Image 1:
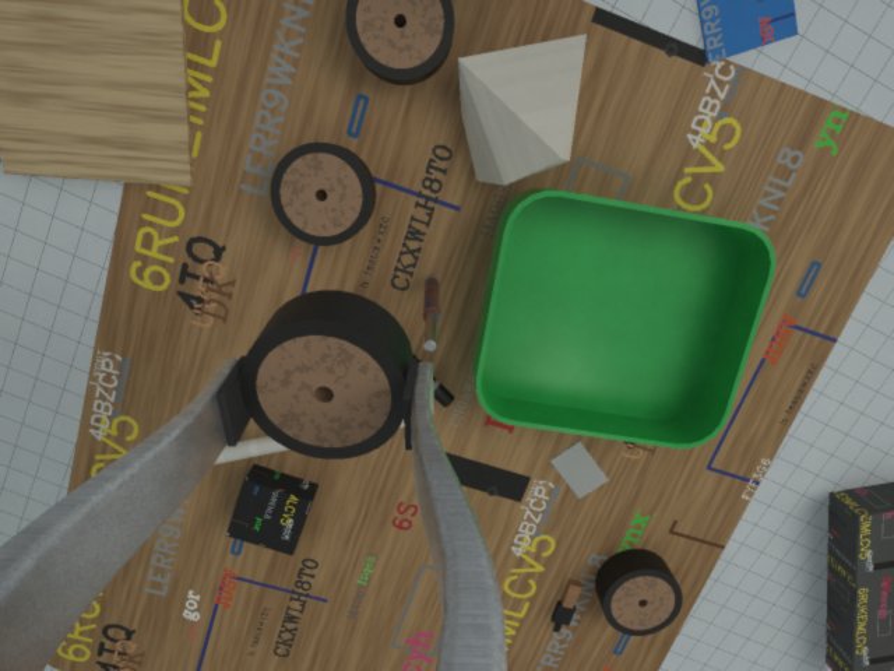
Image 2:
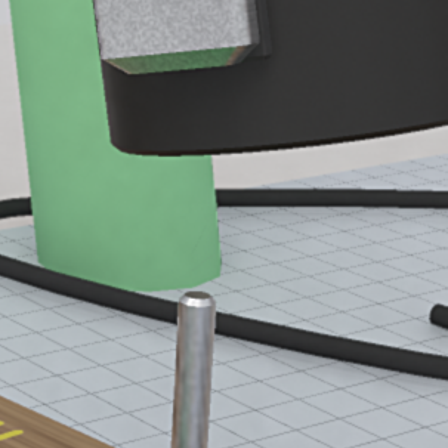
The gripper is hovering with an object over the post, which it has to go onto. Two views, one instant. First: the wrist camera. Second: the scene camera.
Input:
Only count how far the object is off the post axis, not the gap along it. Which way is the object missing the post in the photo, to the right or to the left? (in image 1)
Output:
It's missing it to the left.
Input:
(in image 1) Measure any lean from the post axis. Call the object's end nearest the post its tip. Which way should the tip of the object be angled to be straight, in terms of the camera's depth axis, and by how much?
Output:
Away from the camera, 12.8°
